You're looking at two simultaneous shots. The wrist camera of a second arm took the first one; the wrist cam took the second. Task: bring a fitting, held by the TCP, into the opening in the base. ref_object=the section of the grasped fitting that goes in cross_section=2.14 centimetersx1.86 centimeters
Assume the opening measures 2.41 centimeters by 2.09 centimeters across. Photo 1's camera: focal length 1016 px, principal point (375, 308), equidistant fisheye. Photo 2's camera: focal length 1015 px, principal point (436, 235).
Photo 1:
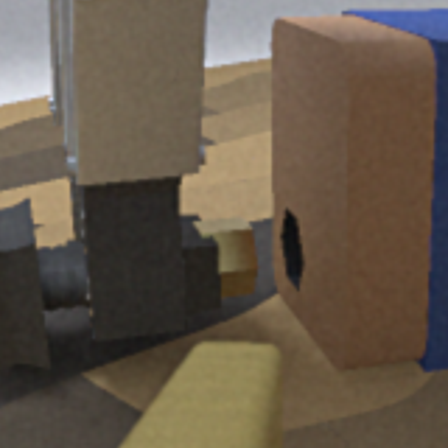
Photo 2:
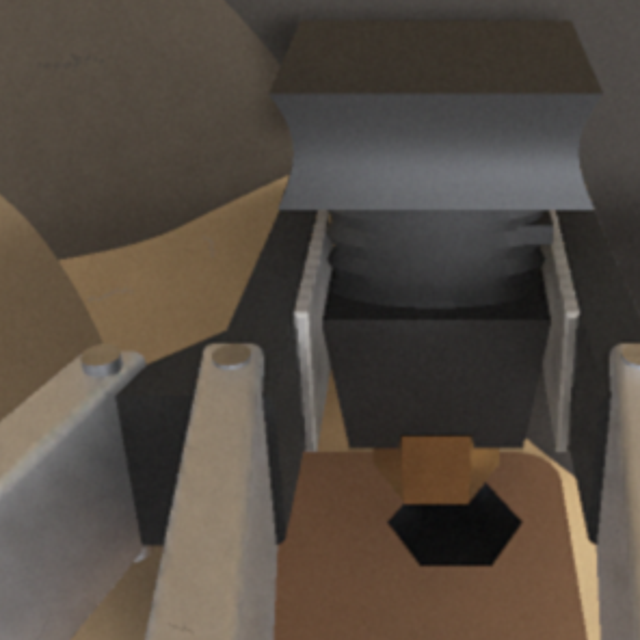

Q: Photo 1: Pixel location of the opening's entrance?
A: (291, 249)
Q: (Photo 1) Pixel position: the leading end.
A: (249, 254)
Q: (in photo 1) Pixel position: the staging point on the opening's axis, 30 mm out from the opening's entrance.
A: (185, 261)
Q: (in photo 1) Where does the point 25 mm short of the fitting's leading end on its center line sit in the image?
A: (157, 265)
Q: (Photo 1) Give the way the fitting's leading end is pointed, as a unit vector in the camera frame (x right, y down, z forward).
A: [0.94, -0.12, 0.33]
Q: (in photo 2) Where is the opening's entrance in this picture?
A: (455, 522)
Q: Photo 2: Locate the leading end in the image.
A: (436, 467)
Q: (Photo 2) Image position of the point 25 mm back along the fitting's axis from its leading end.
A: (436, 344)
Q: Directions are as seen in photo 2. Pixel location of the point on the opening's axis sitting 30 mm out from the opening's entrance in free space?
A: (456, 382)
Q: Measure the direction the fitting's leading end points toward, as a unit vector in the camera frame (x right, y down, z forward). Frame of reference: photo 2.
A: [0.00, 0.89, 0.46]
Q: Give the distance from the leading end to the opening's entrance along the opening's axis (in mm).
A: 13.0
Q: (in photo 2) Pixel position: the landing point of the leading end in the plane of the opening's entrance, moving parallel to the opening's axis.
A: (436, 526)
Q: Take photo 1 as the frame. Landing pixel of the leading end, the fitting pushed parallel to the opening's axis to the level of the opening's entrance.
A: (295, 249)
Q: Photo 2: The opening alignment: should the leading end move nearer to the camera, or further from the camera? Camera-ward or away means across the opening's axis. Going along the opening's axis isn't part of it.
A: Further
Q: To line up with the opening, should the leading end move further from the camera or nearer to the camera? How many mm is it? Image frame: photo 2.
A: 1.0 mm further
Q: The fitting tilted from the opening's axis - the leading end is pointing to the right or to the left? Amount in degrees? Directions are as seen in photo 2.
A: 0°
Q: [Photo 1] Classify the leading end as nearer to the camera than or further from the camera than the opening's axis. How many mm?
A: 3.4 mm nearer
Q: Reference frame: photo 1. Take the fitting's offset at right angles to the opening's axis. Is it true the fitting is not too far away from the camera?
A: Yes
